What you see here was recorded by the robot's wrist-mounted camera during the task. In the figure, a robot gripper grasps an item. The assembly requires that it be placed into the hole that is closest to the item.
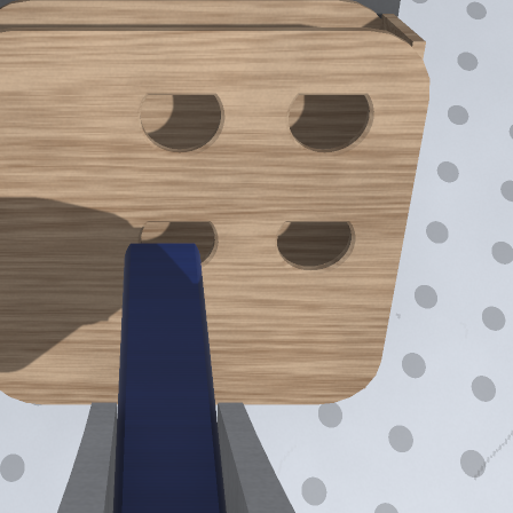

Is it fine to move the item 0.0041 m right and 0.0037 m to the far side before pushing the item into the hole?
Not yet. Swing the item's rear end 4° to the near side, pivoting on its tip. Then make that move, and push it straight in.
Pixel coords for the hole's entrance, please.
[178, 242]
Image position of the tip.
[162, 260]
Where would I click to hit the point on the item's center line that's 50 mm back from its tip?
[167, 452]
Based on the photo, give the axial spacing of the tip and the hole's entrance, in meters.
0.0121 m
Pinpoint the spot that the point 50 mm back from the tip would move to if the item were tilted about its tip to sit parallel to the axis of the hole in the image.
[168, 439]
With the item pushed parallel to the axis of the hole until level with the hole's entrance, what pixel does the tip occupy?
[161, 231]
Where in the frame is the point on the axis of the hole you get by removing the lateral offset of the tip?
[180, 271]
